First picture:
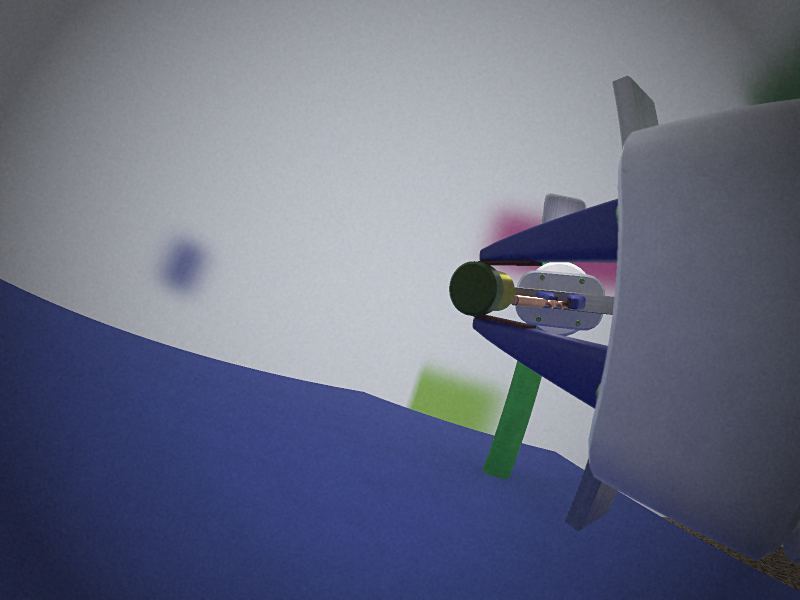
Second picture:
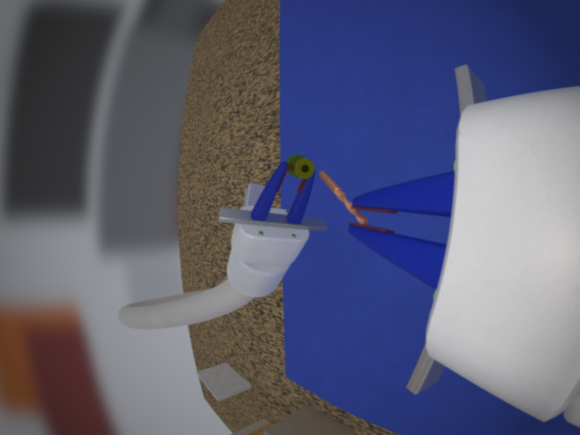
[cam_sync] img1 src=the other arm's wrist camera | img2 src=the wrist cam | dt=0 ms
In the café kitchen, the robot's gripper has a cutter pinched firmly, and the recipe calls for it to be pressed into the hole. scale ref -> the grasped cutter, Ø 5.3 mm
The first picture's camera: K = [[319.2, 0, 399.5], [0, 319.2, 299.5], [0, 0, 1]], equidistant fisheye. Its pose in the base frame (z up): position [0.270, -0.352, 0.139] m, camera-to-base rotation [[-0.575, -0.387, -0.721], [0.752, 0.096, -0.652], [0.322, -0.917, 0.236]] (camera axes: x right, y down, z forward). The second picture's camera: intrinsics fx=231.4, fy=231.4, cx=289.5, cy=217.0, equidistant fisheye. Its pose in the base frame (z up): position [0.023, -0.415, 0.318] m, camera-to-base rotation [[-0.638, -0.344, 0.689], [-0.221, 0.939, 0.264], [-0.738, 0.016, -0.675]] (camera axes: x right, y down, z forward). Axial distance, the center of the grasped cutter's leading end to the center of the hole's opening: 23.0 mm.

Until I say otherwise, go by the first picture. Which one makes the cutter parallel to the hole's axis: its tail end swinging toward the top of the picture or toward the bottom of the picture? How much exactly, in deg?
Up, 1.4 degrees
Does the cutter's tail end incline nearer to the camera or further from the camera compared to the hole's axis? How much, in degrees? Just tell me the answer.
Nearer, 15.3 degrees
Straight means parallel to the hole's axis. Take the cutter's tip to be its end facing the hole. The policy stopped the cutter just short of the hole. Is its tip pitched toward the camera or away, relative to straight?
Its tip is pitched away from the camera.
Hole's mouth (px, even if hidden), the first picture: [496, 291]
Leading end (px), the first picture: [513, 300]
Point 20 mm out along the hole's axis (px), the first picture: [513, 292]
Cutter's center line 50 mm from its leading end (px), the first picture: [559, 305]
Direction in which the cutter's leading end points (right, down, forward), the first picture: [-0.83, -0.06, -0.56]
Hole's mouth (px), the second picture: [305, 168]
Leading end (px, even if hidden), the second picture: [322, 173]
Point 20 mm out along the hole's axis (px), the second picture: [315, 172]
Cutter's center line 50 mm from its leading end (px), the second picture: [356, 212]
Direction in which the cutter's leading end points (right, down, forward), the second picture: [-0.27, -0.56, 0.78]
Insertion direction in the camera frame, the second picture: [-0.32, -0.33, 0.89]
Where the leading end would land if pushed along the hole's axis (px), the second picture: [309, 169]
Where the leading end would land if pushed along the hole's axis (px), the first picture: [495, 299]
